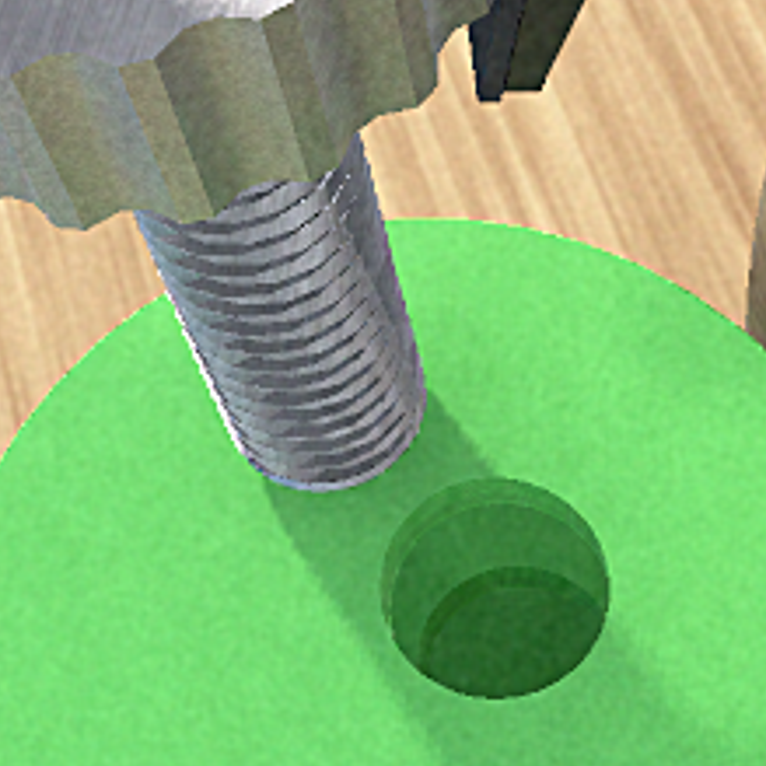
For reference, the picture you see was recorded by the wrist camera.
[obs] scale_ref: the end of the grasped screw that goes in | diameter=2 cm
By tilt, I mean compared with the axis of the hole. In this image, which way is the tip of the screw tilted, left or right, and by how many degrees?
Left, 2 degrees

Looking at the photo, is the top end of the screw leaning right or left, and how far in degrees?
Right, 2°

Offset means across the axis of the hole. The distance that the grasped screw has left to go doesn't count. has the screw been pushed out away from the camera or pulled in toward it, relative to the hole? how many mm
pushed out away from the camera, 21.2 mm

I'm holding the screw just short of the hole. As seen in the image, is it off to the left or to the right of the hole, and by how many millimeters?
To the left, 8.7 mm

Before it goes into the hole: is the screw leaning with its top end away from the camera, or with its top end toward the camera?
away

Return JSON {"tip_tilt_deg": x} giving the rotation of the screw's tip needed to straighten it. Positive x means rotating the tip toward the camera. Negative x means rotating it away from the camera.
{"tip_tilt_deg": -4}
